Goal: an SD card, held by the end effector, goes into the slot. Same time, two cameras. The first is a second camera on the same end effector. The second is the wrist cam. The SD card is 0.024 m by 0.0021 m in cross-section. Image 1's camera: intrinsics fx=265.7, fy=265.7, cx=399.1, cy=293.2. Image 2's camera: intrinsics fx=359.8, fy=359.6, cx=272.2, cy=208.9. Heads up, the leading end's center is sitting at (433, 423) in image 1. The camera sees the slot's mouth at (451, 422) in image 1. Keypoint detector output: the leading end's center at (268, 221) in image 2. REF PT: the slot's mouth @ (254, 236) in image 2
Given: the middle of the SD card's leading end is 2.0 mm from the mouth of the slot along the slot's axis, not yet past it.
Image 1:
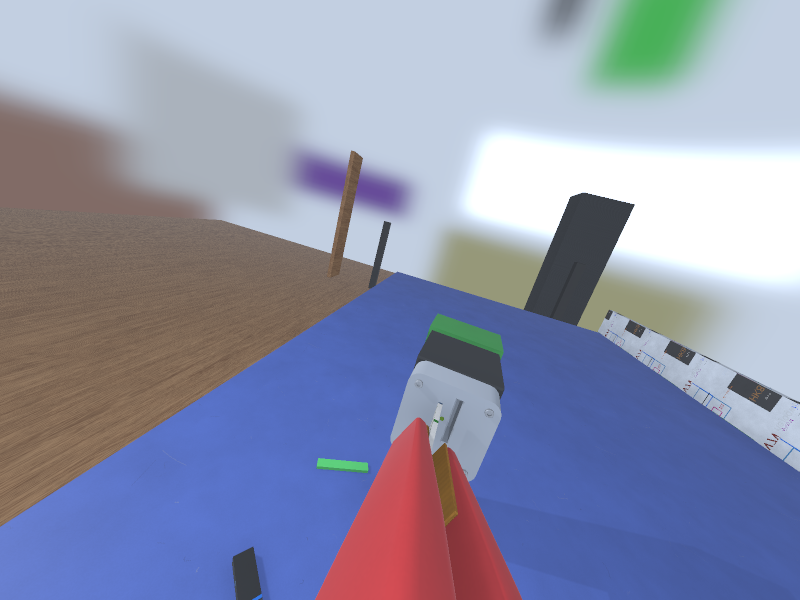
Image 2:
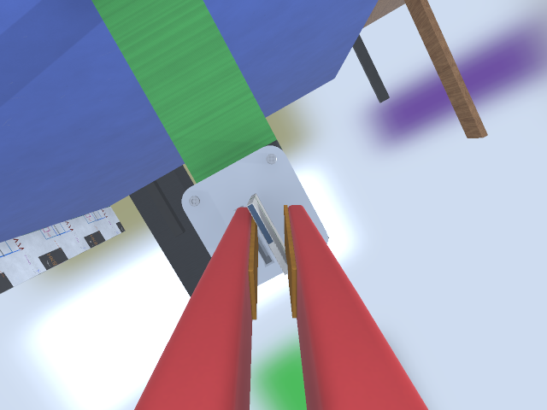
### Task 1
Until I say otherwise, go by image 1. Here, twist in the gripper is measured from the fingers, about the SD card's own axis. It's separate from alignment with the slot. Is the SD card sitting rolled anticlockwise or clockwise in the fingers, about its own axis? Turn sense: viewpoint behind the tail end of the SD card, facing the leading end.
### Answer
anticlockwise
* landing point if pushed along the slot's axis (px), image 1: (434, 420)
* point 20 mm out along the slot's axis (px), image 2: (252, 249)

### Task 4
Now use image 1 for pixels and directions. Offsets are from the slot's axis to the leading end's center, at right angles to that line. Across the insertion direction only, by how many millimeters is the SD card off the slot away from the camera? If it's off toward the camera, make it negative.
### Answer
+1.9 mm
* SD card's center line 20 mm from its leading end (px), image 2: (268, 231)
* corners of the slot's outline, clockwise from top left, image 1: (457, 400), (462, 402), (446, 444), (441, 441)
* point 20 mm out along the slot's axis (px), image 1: (446, 454)
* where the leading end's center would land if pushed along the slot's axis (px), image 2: (268, 220)
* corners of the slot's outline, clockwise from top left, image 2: (235, 211), (242, 207), (272, 261), (266, 265)
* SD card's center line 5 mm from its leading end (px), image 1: (431, 429)
